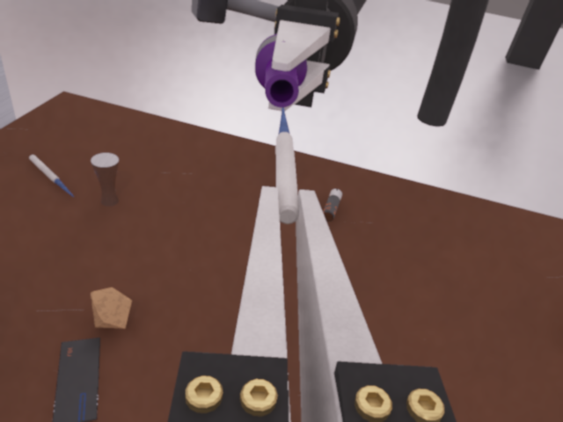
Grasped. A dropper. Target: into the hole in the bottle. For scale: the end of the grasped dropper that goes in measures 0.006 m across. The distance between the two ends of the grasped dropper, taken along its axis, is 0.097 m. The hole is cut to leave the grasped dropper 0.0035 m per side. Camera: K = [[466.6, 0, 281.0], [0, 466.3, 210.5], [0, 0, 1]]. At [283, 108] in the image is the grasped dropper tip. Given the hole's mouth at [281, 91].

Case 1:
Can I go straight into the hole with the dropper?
Yes. It's lined up and straight, so slide it straight in.
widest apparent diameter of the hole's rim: 24 px
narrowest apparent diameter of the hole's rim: 23 px
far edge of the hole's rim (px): [282, 102]
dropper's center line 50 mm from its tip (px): [285, 152]
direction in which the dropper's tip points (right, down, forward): [-0.01, -0.54, 0.84]
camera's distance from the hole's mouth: 26.4 cm
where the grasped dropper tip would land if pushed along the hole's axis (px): [282, 88]
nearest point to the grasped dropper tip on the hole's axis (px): [282, 111]
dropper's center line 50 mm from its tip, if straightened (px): [284, 153]
